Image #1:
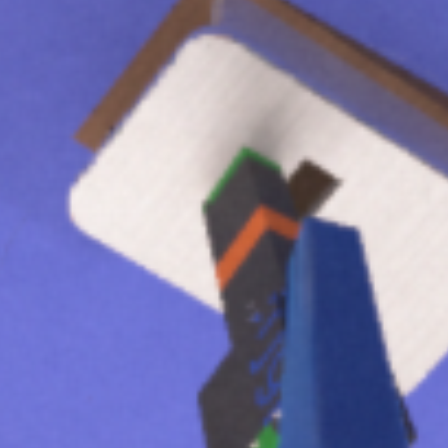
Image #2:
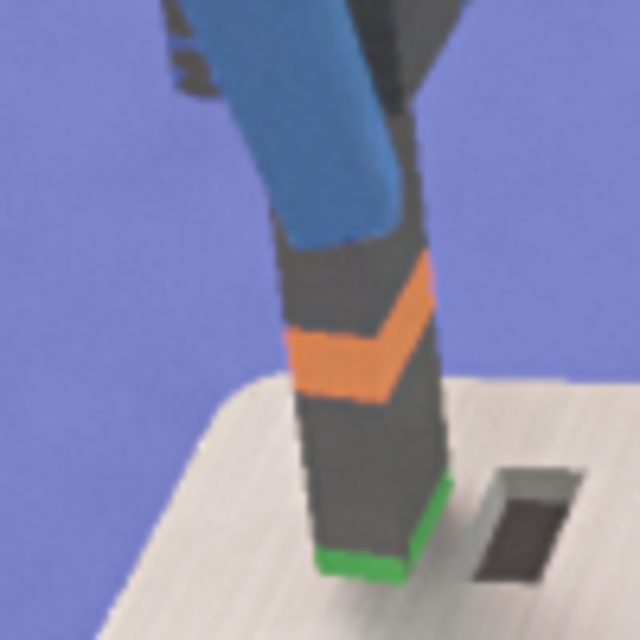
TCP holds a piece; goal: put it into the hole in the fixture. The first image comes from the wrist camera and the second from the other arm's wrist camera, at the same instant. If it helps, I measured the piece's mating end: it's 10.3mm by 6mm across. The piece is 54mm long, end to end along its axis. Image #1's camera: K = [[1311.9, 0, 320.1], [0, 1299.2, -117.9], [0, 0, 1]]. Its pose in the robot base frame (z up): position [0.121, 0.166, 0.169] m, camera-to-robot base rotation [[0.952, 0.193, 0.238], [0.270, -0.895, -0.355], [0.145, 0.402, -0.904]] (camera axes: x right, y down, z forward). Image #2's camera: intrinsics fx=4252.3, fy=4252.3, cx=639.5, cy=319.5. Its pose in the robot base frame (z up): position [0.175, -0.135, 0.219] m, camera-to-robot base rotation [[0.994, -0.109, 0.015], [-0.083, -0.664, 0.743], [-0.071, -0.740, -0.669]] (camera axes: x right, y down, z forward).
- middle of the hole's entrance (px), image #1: (301, 197)
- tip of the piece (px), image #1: (240, 185)
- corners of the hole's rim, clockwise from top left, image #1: (305, 157), (343, 181), (296, 236), (258, 213)
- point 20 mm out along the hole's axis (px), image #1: (303, 287)
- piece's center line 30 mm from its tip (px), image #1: (278, 323)
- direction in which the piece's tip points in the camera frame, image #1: [-0.20, -0.31, 0.93]
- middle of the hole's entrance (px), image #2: (517, 524)
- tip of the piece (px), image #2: (385, 530)
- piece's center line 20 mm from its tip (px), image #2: (356, 280)
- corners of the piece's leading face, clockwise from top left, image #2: (367, 477), (453, 488), (404, 586), (316, 573)
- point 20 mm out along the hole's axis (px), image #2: (444, 292)
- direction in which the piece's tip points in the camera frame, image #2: [0.06, 0.81, 0.58]
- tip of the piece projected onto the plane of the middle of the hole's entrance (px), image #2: (390, 544)
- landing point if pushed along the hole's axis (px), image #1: (241, 180)
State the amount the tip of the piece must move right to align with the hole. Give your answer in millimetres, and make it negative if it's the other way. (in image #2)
8.3
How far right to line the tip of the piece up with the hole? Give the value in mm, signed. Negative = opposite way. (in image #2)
8.3
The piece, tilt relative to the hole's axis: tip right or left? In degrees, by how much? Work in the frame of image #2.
left, 10°
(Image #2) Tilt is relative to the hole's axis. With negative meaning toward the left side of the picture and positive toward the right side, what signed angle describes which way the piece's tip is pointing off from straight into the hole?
-10°
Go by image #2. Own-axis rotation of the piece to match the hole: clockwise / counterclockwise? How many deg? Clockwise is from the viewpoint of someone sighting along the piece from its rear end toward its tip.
clockwise, 2°
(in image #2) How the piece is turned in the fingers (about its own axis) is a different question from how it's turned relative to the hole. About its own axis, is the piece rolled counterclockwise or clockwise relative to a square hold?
clockwise
